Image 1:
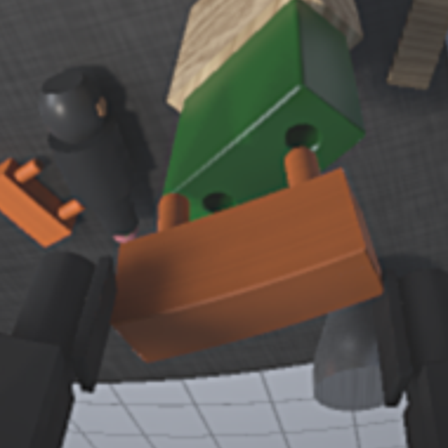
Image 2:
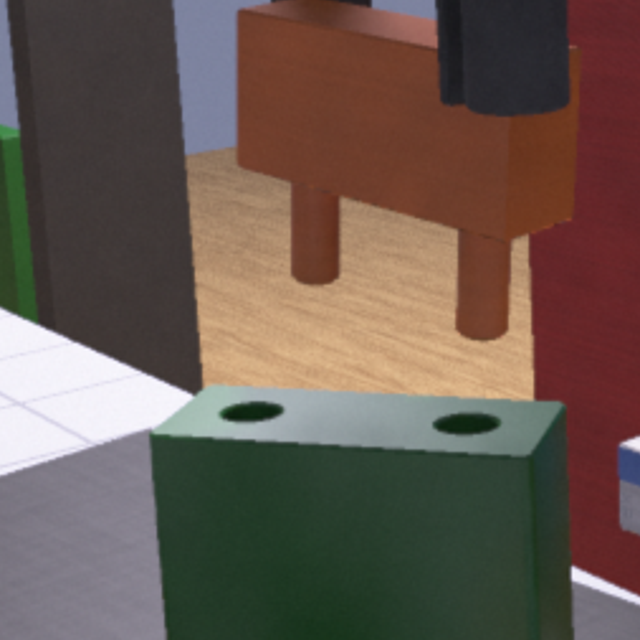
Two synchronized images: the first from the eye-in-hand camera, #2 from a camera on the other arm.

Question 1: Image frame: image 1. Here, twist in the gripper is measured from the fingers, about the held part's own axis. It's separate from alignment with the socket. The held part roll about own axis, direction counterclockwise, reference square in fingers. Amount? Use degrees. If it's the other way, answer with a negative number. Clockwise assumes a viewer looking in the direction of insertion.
24.7
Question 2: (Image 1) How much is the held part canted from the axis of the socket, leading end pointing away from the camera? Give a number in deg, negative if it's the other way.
1.9
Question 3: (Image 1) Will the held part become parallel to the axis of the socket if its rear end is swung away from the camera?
yes
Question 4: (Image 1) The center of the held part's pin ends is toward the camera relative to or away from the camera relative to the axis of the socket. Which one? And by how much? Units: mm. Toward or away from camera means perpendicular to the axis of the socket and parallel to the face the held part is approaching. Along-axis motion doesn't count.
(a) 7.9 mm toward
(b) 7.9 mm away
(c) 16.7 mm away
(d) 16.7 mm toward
a
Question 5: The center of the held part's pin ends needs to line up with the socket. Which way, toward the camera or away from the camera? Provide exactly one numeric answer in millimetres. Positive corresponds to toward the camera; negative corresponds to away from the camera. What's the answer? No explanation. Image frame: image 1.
-7.9
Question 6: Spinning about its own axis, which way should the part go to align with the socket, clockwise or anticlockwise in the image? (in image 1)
It should go anticlockwise.
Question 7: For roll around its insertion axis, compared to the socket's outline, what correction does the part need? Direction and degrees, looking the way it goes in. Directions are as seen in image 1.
Counterclockwise 25.1°
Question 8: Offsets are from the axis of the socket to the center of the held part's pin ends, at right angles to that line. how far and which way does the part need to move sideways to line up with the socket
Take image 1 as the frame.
4.8 mm right
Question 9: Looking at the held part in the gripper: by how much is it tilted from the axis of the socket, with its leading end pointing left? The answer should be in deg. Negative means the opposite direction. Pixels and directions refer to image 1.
5.9
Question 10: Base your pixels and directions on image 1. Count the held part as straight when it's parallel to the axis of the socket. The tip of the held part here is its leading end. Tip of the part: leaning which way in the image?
Left
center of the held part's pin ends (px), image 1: (236, 181)
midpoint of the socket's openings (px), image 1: (259, 173)
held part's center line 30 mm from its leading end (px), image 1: (245, 290)
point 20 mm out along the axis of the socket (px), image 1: (256, 235)
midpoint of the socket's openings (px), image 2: (357, 417)
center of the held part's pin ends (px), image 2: (395, 305)
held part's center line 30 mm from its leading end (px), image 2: (399, 72)
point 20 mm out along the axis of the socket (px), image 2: (347, 261)
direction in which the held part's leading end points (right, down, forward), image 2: [0.00, 0.95, 0.31]
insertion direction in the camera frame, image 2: [0.07, 0.97, 0.23]
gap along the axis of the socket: 12.1 mm
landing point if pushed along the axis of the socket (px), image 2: (400, 397)
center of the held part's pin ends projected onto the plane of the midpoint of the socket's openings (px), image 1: (239, 146)
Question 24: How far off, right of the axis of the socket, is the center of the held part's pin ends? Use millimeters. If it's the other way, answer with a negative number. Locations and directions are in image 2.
5.6
